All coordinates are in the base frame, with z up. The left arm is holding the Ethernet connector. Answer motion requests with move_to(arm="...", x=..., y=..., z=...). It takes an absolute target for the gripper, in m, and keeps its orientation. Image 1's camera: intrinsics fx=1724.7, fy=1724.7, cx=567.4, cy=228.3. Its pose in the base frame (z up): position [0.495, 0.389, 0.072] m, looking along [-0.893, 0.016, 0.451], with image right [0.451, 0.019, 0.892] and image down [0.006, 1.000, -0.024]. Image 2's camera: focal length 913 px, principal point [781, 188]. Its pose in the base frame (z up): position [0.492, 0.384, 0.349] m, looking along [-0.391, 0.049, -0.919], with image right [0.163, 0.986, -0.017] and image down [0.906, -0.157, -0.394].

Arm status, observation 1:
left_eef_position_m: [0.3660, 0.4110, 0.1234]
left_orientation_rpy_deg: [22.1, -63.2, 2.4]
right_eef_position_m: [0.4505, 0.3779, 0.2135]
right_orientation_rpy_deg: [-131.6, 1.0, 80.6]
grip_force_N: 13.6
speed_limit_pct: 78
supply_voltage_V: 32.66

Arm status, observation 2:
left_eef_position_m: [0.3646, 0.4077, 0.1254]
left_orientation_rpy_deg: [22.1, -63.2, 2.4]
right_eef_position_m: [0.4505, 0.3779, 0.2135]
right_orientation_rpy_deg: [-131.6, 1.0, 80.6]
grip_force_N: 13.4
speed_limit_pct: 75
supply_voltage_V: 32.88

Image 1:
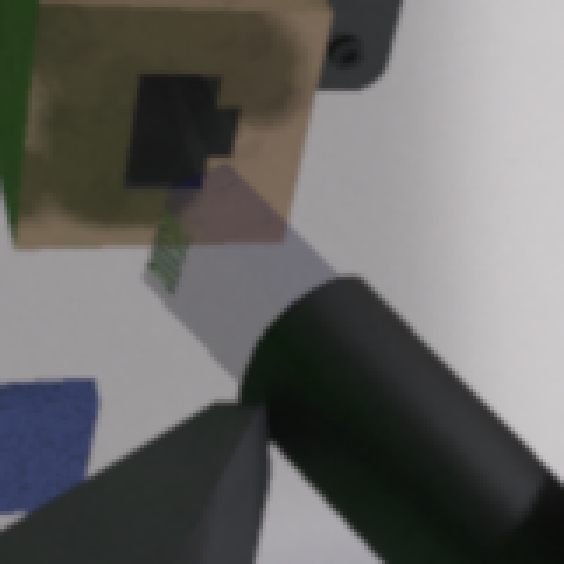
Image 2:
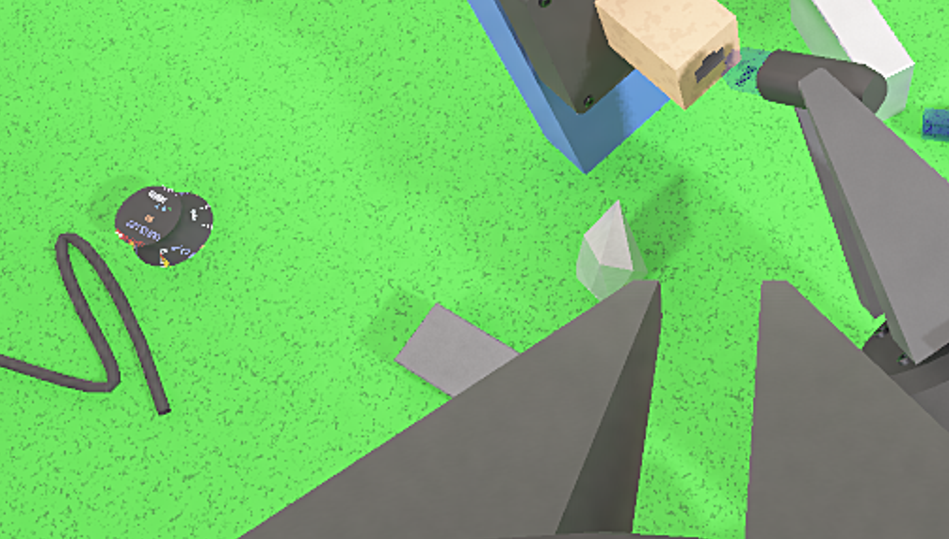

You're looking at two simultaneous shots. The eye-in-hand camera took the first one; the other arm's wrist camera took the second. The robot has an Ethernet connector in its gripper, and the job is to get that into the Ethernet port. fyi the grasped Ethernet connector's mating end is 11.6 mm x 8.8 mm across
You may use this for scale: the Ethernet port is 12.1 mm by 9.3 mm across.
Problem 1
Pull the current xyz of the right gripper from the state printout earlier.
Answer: [0.4505, 0.3779, 0.2135]

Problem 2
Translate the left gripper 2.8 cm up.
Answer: move_to(arm="left", x=0.3646, y=0.4077, z=0.1534)
